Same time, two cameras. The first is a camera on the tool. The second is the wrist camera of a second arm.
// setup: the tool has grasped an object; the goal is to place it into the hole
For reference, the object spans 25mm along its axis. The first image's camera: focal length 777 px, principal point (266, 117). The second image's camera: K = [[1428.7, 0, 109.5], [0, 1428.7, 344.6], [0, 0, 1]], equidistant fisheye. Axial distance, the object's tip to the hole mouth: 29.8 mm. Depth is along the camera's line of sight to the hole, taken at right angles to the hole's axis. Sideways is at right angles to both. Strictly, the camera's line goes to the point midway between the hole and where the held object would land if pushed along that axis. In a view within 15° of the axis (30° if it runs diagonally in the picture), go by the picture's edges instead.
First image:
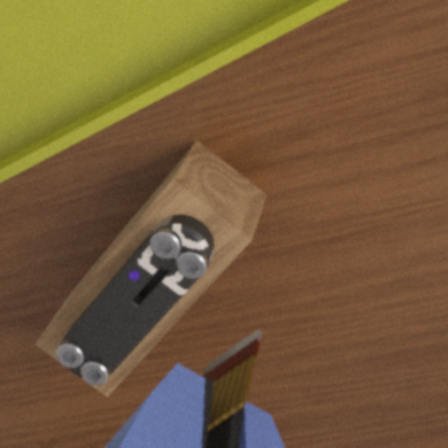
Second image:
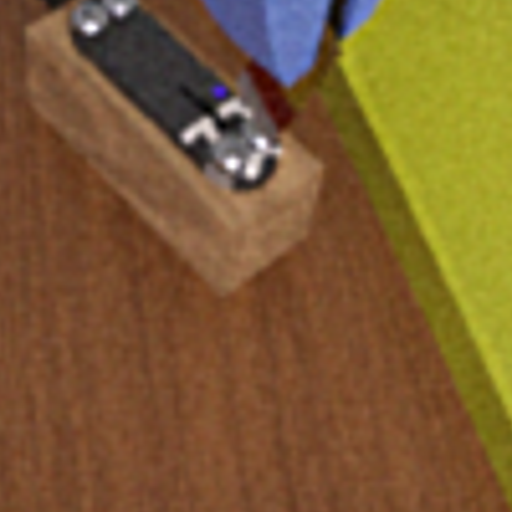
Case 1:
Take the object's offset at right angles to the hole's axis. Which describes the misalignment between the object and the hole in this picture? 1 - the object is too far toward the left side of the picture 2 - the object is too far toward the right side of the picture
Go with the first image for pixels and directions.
2
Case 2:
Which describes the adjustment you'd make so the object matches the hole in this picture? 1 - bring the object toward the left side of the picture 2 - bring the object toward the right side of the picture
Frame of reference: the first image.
1
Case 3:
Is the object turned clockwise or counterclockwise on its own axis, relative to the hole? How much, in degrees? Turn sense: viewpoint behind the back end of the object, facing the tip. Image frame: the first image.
14° clockwise
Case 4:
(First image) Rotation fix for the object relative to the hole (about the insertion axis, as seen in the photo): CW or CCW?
CCW
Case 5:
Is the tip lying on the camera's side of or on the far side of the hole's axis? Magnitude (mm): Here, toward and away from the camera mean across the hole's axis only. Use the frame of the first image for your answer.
17 mm to the camera's side
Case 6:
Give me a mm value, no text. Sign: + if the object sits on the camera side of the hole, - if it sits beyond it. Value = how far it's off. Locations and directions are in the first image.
17
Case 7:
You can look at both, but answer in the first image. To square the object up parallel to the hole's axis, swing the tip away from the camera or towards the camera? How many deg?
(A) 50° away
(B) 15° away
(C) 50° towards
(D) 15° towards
D
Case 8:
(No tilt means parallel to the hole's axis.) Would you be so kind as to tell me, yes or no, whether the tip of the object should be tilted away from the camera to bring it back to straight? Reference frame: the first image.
No
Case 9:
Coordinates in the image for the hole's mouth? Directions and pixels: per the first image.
(150, 286)
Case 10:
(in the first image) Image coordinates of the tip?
(234, 348)
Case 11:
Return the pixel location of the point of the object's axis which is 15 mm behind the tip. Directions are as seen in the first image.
(222, 390)
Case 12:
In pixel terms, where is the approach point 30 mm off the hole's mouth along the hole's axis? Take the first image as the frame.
(98, 383)
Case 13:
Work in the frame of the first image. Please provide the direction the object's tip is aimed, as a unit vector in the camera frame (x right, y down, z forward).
[0.07, -0.09, 0.99]
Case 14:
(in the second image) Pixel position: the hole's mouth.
(201, 103)
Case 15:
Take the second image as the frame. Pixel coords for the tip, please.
(253, 115)
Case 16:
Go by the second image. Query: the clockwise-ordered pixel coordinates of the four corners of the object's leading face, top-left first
(234, 84), (239, 83), (272, 146), (267, 148)
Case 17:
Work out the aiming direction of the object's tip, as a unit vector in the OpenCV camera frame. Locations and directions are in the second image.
[-0.25, 0.34, 0.91]
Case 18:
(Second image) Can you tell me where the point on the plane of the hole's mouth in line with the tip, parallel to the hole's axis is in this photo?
(232, 230)
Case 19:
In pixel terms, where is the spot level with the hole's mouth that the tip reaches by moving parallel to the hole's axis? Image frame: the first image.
(262, 255)
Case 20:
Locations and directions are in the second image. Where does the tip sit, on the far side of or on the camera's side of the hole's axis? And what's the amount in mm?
23 mm to the camera's side
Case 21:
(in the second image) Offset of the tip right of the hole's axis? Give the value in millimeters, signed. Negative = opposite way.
+8
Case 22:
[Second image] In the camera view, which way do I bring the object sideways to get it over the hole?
To the left
